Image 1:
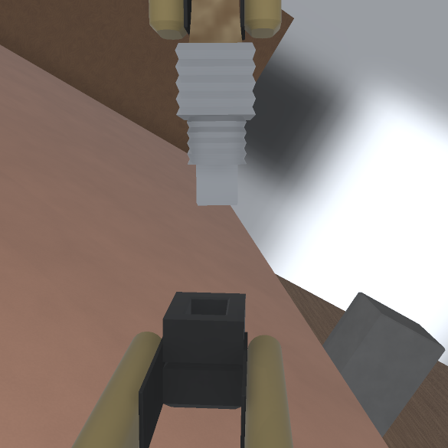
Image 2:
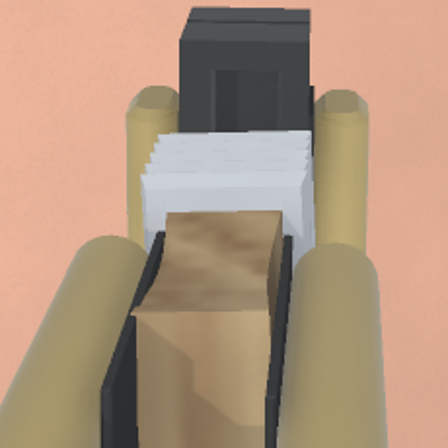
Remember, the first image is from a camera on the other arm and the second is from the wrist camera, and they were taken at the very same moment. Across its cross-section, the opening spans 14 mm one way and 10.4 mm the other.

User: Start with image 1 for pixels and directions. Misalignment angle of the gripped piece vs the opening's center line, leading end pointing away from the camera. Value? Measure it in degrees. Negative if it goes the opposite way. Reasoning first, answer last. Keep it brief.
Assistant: If it were straight, the gripped piece would be seen about 83° from end-on
It's seen about 84° from end-on
Its rear end leans 84 - 83 = 1° farther from the camera, so its leading end points closer to the camera
So: -1
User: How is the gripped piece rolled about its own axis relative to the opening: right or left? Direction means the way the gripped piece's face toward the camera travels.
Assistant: Right
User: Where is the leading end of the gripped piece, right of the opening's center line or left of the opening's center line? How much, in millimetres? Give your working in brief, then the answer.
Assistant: Leading end at x=217, y=202, opening at x=207, y=305
Gap along the axis ≈ 27.7 mm
Pushed straight in, it lands at x=216, y=305
Its miss has a component of 9.0 px right
Scale that way ≈ 3.75 px/mm
Offset = 9.0 / 3.75 = 2.4 mm
So: Right, 2.4 mm
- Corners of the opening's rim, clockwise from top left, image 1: x=191, y=297, x=228, y=298, x=225, y=314, x=184, y=313
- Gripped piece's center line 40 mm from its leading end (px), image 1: x=216, y=42
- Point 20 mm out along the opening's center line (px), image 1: x=208, y=231
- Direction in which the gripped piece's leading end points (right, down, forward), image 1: [0.01, 0.99, 0.13]
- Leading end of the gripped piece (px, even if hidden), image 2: x=251, y=179
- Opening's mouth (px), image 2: x=244, y=115
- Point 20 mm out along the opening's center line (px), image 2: x=237, y=158
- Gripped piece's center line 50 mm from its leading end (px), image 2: x=218, y=347
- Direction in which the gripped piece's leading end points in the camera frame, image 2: [0.07, -0.17, 0.98]
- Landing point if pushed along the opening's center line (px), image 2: x=259, y=116
